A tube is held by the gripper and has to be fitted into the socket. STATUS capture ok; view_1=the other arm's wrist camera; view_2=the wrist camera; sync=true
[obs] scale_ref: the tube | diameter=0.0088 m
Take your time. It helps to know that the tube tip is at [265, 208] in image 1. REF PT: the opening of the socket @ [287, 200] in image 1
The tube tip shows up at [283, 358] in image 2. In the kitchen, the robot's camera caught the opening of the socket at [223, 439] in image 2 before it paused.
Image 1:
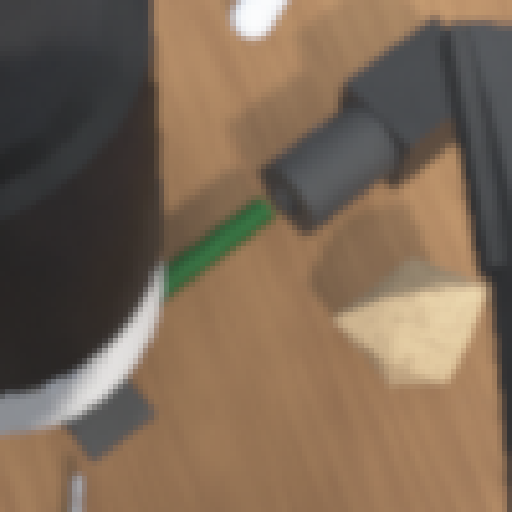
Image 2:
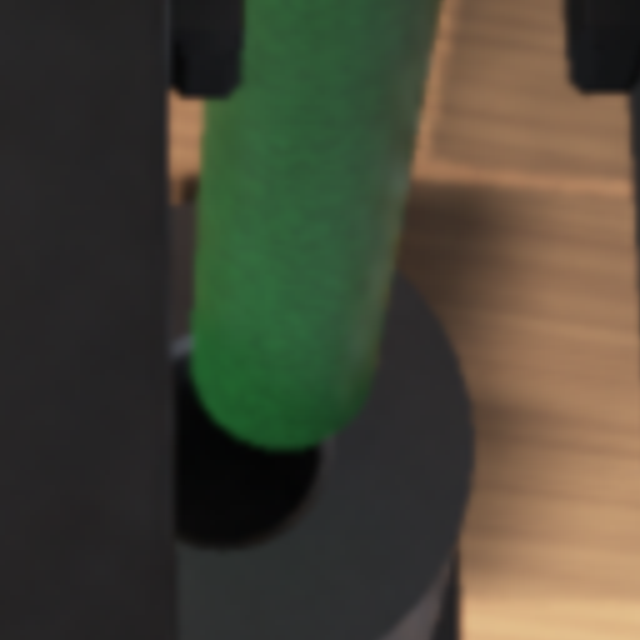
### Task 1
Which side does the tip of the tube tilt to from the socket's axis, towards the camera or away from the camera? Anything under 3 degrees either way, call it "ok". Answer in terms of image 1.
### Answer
ok

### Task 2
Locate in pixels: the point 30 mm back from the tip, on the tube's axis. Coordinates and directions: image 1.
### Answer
[185, 267]

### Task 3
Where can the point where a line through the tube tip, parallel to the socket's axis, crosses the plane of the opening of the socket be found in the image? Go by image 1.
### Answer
[280, 197]

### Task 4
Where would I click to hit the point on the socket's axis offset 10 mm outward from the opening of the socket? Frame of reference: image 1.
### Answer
[260, 220]

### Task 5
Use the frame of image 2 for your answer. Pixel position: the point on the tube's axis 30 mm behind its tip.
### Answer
[309, 130]

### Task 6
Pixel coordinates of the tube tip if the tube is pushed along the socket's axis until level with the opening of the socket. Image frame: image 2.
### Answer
[280, 392]

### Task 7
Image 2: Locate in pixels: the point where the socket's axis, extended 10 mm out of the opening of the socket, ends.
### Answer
[227, 377]

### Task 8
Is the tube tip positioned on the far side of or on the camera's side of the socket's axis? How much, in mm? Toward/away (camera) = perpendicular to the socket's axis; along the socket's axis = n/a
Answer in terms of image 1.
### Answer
Far side, 3 mm
